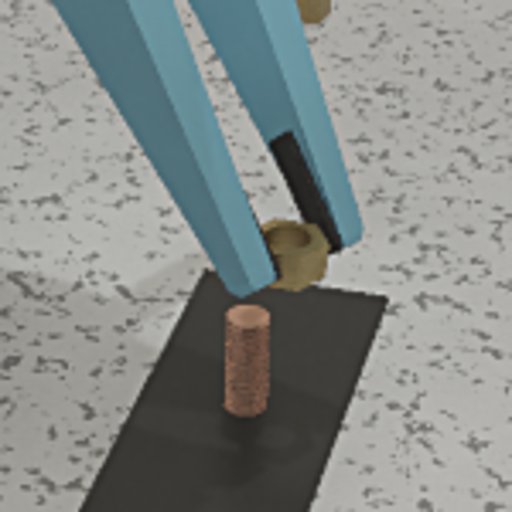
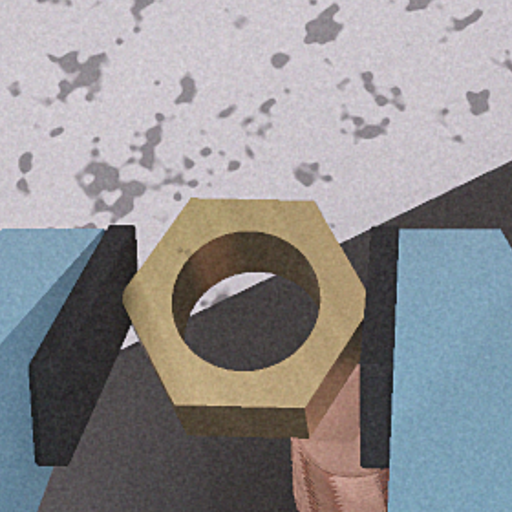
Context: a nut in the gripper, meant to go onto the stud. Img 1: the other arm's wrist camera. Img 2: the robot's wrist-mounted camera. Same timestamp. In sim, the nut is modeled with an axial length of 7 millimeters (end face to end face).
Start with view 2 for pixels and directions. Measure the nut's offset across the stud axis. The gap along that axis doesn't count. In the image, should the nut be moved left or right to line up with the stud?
Right

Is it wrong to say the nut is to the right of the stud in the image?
Yes

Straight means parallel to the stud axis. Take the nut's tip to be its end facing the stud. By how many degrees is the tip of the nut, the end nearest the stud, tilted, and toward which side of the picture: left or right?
3° to the right

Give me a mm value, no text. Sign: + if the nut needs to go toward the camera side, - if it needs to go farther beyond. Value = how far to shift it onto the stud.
3.0

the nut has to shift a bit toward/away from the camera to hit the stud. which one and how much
toward, 3.0 mm
